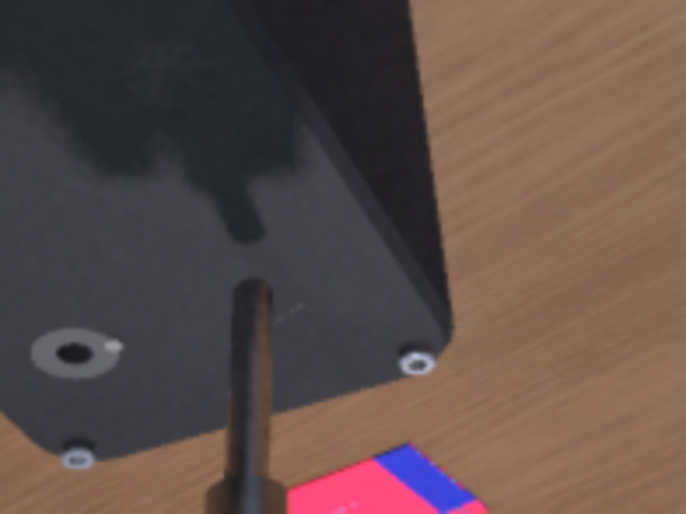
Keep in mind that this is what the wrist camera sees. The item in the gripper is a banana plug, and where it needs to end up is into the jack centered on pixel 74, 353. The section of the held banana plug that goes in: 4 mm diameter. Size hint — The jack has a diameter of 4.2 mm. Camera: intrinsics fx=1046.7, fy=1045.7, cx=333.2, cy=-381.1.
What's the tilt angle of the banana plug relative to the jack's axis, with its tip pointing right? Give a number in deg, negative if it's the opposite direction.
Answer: 0

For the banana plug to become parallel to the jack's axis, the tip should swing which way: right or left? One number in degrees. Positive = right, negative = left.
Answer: 0

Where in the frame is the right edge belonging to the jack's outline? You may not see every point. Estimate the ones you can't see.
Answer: x=93, y=354

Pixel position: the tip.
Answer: x=252, y=285

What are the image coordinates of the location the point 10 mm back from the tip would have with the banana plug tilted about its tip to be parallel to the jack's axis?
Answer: x=250, y=394

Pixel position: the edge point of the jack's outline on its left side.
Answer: x=56, y=353

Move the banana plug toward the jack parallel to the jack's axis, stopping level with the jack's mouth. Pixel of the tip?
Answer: x=253, y=246

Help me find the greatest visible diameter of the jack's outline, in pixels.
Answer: 38

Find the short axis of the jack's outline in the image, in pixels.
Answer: 21

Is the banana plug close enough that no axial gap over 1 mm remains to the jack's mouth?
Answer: no

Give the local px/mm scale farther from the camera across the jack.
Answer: 5.1

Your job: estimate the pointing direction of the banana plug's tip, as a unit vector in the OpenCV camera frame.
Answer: [-0.04, -0.45, 0.89]

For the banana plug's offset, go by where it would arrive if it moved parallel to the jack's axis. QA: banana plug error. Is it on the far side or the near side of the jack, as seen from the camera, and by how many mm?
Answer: Near side, 21 mm

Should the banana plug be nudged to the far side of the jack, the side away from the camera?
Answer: Yes

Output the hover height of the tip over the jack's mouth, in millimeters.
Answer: 4

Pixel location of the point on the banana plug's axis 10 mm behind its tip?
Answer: x=249, y=394
